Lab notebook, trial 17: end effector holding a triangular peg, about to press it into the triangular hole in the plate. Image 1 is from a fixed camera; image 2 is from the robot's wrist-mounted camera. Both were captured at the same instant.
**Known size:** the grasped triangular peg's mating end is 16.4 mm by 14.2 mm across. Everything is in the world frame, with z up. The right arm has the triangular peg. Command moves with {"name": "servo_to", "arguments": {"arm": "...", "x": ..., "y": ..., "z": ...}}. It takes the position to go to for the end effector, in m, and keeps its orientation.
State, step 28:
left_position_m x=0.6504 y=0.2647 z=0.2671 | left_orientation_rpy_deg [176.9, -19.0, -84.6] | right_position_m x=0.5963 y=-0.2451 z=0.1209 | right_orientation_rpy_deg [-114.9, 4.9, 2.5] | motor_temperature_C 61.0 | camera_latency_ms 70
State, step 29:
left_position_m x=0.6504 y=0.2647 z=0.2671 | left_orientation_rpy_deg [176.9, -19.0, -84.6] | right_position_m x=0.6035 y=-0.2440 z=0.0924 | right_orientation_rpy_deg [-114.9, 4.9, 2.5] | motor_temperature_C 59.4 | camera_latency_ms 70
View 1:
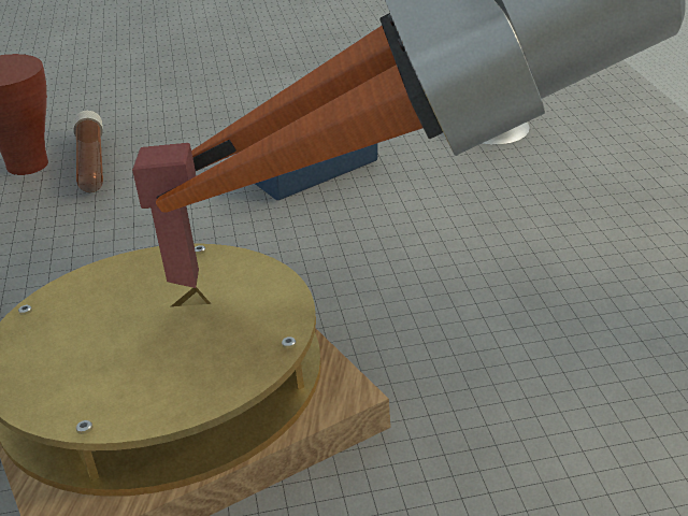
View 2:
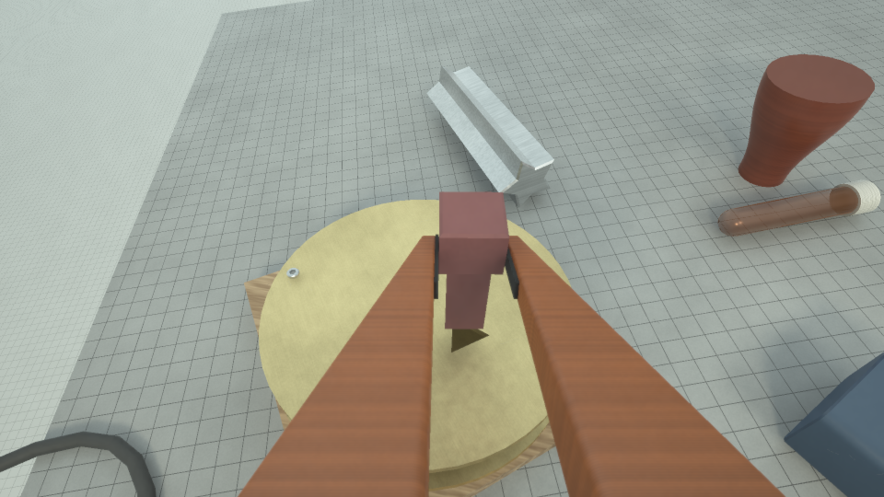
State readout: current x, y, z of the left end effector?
x=0.6504 y=0.2647 z=0.2671
